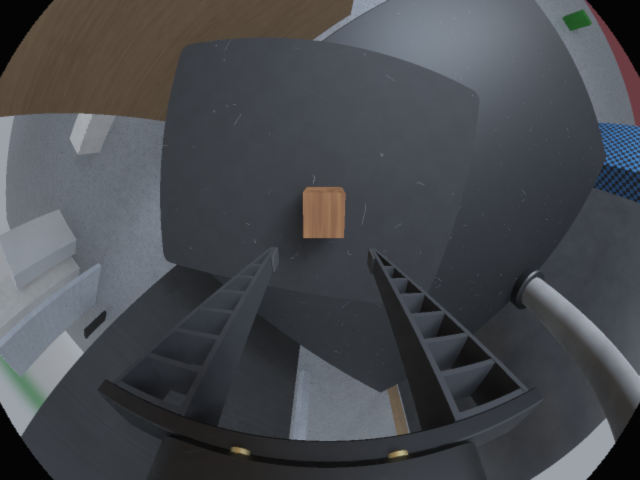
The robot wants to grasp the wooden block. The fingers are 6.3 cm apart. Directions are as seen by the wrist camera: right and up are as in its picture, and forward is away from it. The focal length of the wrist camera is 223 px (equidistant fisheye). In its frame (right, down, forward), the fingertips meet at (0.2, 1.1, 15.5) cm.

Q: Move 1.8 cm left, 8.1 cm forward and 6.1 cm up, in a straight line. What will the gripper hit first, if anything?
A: The wooden block

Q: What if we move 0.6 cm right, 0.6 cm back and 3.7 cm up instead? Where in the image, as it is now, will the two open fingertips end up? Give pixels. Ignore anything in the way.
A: (285, 201) and (376, 203)

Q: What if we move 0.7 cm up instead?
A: (278, 245) and (367, 247)

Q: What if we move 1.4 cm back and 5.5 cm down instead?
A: (277, 335) and (368, 337)

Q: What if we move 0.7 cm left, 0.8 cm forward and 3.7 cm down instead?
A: (273, 302) and (355, 304)

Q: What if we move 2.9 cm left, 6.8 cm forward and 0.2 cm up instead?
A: (262, 248) and (324, 249)

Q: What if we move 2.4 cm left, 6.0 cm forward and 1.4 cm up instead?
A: (265, 236) and (329, 236)

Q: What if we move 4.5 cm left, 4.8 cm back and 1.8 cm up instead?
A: (185, 226) and (296, 226)

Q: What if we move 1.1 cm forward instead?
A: (281, 254) and (364, 255)
